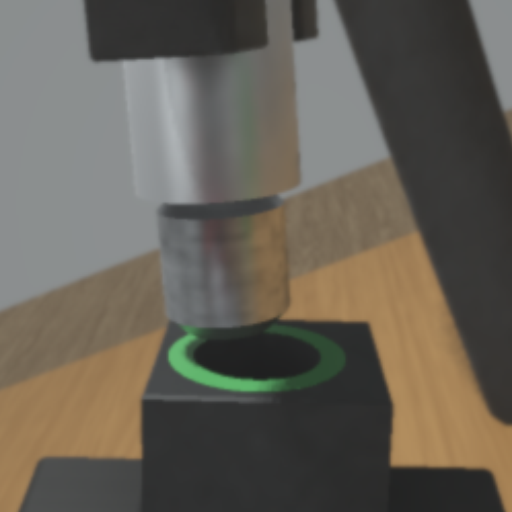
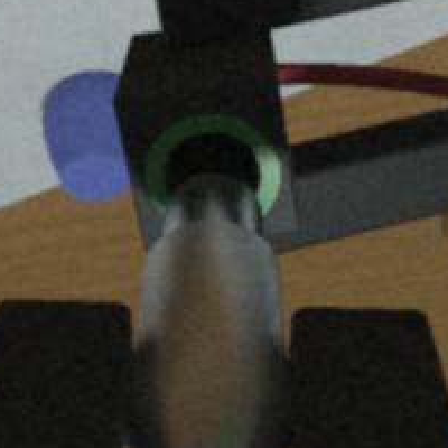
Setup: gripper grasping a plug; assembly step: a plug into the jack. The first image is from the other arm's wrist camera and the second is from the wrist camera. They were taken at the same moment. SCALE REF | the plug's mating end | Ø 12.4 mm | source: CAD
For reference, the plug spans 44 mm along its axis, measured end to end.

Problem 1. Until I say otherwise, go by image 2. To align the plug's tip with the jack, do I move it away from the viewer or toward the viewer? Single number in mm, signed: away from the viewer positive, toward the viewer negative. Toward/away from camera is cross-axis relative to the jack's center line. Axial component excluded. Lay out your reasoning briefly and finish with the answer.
Image 2: tip at [213, 207], jack at [212, 176]
Image 1: tip at [229, 324], jack at [257, 354]
Let g be the gap along the axis, d the offset away from image 2's camera, and s the offset to the right in image 2
s ≈ 0.3 mm
In image 2 it looks 3.9 mm out along the axis: 0.47 g + 0.89 d = 3.9
In image 1 it looks 2.9 mm out along the axis: 0.93 g + 0.08 d - 0.37 s = 2.9
Solving: g = 3.0 mm, d = 2.8 mm
Answer: -2.8
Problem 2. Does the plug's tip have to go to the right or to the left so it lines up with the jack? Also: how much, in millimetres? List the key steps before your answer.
Tip at [213, 207], jack at [212, 176]
Gap along the axis ≈ 3.1 mm
Pushed straight in, it lands at [214, 195]
Its miss has a component of 2.4 px to the right
Scale that way ≈ 7.64 px/mm
Offset = 2.4 / 7.64 = 0.3 mm
Answer: Left, 0.3 mm
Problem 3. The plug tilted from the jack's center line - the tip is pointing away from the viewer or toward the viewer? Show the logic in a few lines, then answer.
Tip at [213, 207]
30 mm back along its center line: [210, 382]
If it were straight, that would be at [209, 360]
The difference has a component of 23.0 px away from the viewer
At about 8.4 px/mm, that's 23.0 / 8.4 = 2.7 mm
Its rear end leans asin(2.7 / 30) = 5° that way, so its tip points toward the viewer
Answer: Toward
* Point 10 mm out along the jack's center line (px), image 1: [259, 258]
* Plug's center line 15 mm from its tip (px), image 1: [218, 176]
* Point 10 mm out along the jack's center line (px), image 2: [211, 215]
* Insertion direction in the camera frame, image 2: [0.03, -0.32, 0.95]
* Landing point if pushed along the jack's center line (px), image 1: [229, 353]
